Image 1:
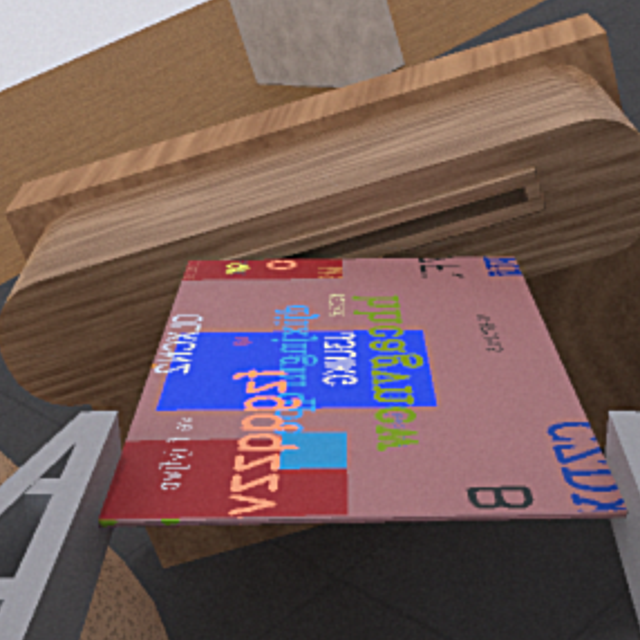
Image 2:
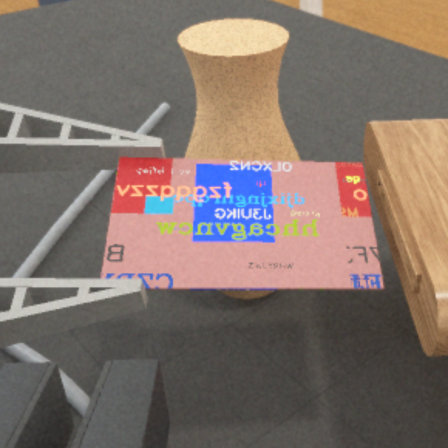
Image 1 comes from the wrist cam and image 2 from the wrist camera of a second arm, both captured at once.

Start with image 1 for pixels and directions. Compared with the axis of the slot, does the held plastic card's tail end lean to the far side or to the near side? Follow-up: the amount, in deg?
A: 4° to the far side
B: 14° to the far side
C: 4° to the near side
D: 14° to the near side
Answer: C
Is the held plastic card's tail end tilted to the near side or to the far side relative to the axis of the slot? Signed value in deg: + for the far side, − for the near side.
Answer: -4
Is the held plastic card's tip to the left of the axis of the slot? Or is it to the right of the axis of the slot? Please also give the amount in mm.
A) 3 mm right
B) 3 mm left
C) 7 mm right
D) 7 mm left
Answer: B
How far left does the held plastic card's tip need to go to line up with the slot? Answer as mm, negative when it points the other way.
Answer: -3
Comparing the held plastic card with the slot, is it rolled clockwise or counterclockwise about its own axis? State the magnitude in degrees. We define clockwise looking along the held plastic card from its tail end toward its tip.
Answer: clockwise, 16°
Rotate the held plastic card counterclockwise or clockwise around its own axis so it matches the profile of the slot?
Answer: counterclockwise
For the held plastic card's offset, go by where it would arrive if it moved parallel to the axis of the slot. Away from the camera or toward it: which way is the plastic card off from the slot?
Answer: away
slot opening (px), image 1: (368, 240)
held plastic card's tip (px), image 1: (352, 261)
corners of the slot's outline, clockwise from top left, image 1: (210, 278), (524, 186), (528, 201), (216, 292)
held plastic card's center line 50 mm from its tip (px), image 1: (357, 380)
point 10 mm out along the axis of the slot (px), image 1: (371, 262)
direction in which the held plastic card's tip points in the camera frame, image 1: [-0.03, -0.35, 0.94]
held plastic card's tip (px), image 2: (372, 221)
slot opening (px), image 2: (393, 225)
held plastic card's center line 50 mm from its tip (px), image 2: (223, 219)
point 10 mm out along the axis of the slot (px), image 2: (364, 226)
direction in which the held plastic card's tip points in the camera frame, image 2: [0.99, 0.01, 0.12]
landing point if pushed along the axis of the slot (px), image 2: (391, 220)
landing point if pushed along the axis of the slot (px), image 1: (350, 246)
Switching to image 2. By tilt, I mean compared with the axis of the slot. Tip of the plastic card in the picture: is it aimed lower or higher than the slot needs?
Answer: lower
